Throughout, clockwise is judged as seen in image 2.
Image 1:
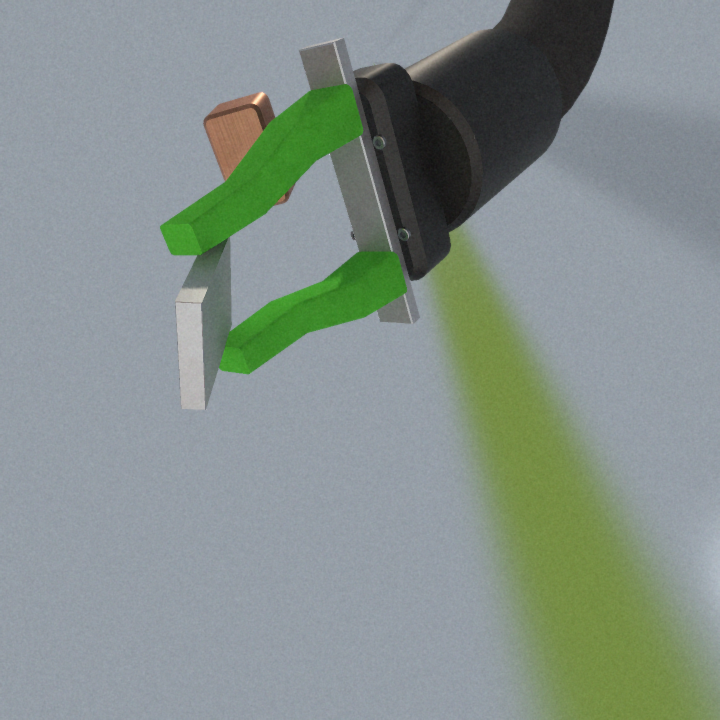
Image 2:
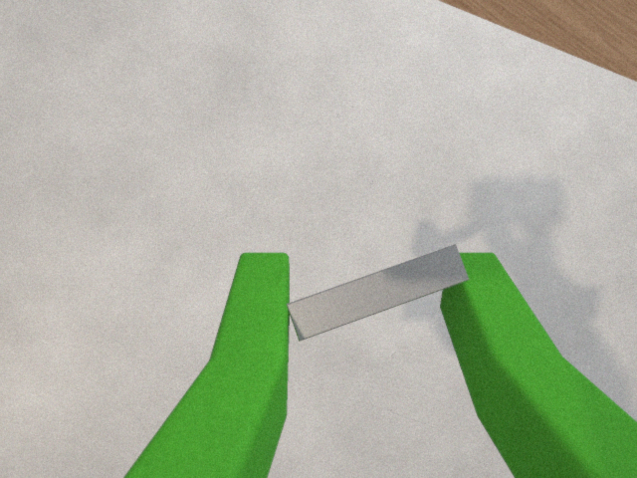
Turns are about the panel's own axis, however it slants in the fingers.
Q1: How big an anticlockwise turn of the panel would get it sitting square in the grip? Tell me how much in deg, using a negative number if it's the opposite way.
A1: -19

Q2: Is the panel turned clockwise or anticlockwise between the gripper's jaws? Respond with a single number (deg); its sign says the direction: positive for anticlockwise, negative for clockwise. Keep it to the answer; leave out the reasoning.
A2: 19

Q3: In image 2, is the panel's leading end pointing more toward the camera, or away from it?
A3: away
